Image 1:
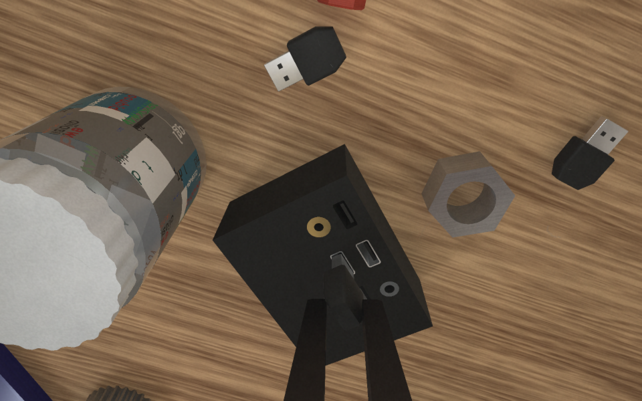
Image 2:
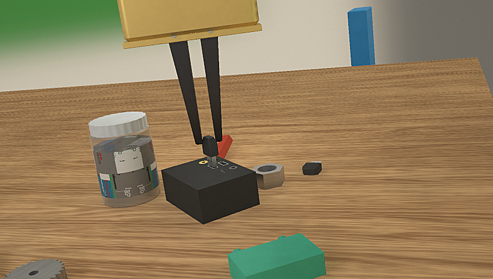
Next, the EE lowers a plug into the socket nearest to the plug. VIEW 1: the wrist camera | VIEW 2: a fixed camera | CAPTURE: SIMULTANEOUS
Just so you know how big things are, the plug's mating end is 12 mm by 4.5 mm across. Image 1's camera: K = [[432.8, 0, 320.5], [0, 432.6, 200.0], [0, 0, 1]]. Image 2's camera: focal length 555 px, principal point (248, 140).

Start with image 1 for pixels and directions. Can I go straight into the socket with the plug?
Yes. It's lined up and straight, so push it straight in.
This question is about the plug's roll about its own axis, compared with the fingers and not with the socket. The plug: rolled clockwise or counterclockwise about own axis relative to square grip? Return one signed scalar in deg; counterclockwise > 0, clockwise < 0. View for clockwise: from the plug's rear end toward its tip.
28
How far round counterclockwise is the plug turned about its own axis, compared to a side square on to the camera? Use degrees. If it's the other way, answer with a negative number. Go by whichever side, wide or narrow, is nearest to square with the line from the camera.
25
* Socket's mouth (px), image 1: (342, 264)
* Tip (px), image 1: (342, 265)
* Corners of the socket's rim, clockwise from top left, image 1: (330, 256), (341, 251), (354, 272), (344, 277)
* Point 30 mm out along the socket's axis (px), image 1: (344, 314)
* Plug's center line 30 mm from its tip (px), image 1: (344, 315)
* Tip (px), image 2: (212, 165)
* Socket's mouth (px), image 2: (212, 166)
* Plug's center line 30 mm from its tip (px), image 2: (208, 137)
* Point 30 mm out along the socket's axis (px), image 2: (208, 138)
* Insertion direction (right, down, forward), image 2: [0.12, 0.96, 0.27]
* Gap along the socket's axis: 0.8 mm
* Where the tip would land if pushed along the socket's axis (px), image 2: (212, 166)
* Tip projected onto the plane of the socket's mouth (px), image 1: (342, 264)
